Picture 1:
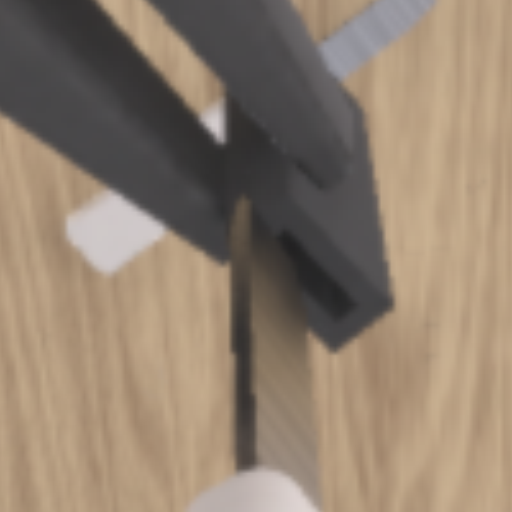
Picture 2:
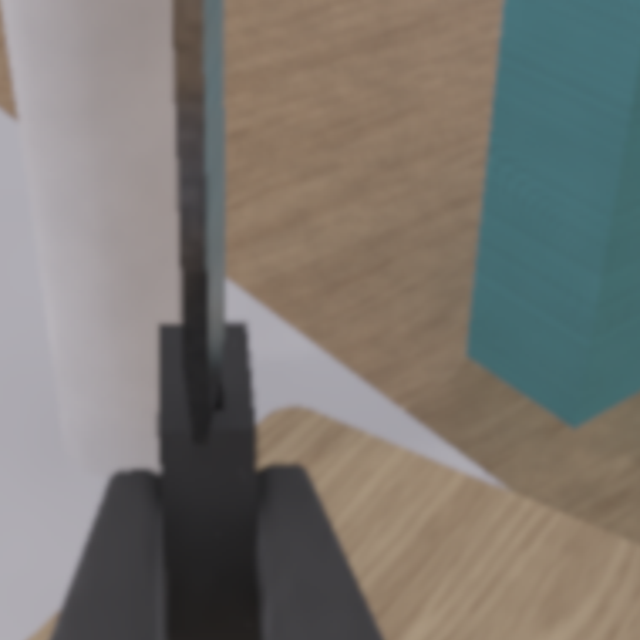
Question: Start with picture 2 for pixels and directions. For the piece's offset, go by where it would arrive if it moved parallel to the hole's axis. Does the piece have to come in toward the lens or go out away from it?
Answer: out

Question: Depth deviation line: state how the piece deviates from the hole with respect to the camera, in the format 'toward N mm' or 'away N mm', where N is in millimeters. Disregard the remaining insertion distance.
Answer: toward 6.9 mm

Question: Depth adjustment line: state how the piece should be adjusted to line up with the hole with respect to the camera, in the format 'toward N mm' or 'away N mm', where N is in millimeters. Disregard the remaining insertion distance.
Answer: away 6.9 mm

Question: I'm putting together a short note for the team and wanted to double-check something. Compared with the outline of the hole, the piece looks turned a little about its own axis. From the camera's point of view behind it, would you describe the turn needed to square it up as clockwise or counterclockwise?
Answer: Counterclockwise

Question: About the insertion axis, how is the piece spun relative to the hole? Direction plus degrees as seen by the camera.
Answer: CW 9°
